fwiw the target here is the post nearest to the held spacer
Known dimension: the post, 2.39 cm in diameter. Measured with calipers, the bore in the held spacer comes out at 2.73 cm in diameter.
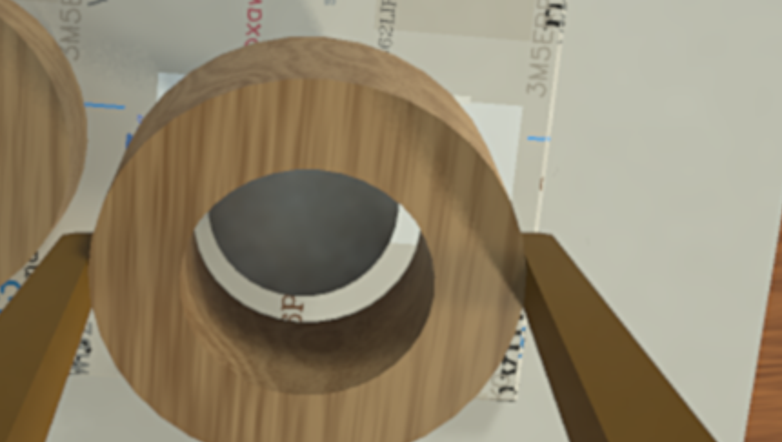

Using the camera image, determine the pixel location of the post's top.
(303, 205)
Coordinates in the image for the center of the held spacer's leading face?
(307, 222)
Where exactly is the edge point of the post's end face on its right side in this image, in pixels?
(399, 204)
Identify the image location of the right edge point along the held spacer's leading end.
(500, 224)
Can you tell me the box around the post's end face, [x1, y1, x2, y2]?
[207, 110, 399, 296]
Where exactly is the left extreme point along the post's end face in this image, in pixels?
(207, 206)
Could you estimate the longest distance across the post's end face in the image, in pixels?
192
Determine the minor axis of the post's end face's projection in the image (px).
185
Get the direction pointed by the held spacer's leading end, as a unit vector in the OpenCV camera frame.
[0.00, -0.36, 0.93]
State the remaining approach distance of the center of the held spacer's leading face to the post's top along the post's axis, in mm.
Can't tell exactly when looking along the axis: probably 1 to 16 mm. A side view would help.
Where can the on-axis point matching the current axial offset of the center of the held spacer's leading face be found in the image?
(305, 214)
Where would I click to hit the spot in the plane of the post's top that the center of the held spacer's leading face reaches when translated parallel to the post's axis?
(305, 213)
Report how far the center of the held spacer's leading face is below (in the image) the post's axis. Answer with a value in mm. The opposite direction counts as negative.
1.1
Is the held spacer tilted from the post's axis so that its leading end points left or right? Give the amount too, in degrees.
2.4° right
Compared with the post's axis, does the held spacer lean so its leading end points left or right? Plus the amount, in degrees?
2.4° right
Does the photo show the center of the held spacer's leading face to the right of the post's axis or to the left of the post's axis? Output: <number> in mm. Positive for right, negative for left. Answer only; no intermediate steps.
0.3
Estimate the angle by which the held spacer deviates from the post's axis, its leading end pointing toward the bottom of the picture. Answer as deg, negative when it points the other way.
-10.7
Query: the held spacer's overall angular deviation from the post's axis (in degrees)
10.9
